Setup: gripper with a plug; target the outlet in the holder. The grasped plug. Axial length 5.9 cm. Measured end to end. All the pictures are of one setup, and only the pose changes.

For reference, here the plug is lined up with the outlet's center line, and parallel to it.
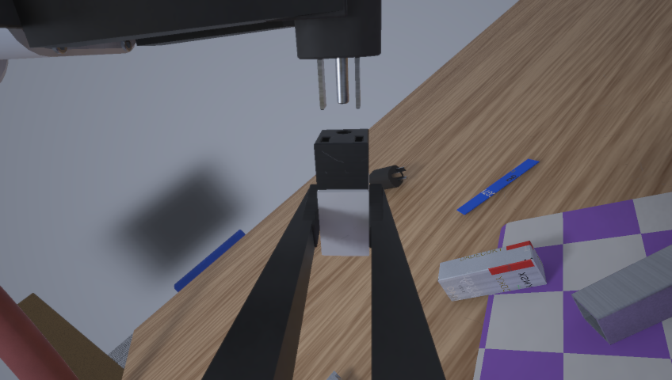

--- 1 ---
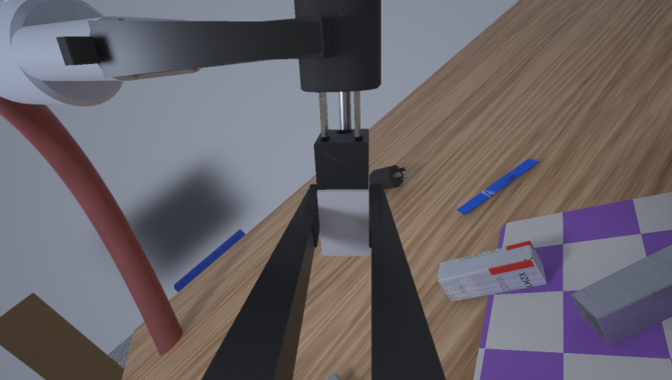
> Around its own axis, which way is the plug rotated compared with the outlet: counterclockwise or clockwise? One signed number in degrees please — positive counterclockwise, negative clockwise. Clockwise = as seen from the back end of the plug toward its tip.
-5
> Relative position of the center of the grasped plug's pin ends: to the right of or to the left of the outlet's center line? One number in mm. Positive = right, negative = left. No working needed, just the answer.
0.2
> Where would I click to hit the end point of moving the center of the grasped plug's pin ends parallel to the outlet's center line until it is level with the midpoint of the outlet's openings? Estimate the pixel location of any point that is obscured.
[343, 133]

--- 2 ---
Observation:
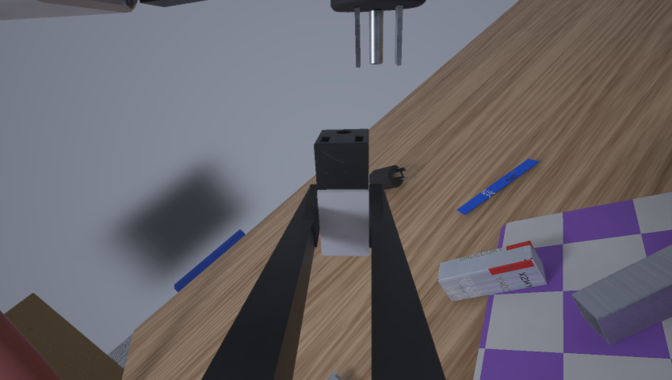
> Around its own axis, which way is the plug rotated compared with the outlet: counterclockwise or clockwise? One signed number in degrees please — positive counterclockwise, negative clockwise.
2
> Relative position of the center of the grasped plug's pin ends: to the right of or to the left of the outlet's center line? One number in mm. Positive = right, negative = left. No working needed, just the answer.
12.8
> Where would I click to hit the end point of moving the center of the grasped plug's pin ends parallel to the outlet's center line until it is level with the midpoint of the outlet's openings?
[377, 139]
